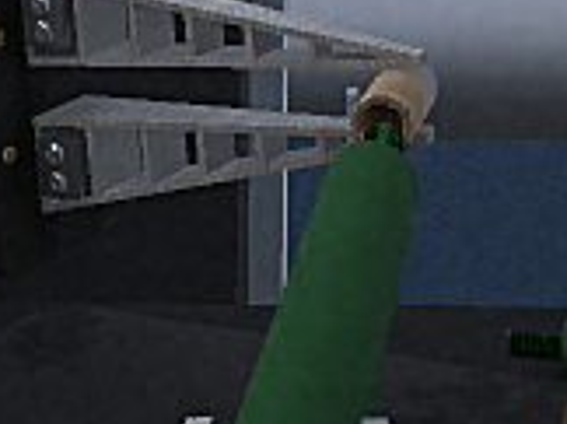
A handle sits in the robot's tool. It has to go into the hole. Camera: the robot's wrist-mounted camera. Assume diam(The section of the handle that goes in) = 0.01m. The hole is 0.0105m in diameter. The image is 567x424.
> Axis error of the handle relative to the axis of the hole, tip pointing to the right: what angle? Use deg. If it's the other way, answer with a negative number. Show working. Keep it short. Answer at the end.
Tip at [384, 142]
50 mm back along its center line: [351, 255]
If it were straight, that would be at [328, 235]
The difference has a component of 23.3 px to the right
At about 5.1 px/mm, that's 23.3 / 5.1 = 4.6 mm
Its rear end leans asin(4.6 / 50) = 5° that way, so its tip points to the left
So: -5
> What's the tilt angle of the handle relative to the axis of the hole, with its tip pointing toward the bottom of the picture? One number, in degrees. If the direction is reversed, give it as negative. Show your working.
Tip at [384, 142]
50 mm back along its center line: [351, 255]
If it were straight, that would be at [328, 235]
The difference has a component of 17.8 px toward the bottom of the picture
At about 5.18 px/mm, that's 17.8 / 5.18 = 3.4 mm
Its rear end leans asin(3.4 / 50) = 4° that way, so its tip points toward the top of the picture
So: -4
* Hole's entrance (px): [381, 126]
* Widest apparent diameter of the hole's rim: 45 px
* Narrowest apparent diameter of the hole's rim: 41 px
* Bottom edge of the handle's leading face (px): [384, 162]
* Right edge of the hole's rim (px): [403, 128]
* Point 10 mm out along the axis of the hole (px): [372, 141]
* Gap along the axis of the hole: 8.0 mm
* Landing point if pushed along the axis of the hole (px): [392, 130]
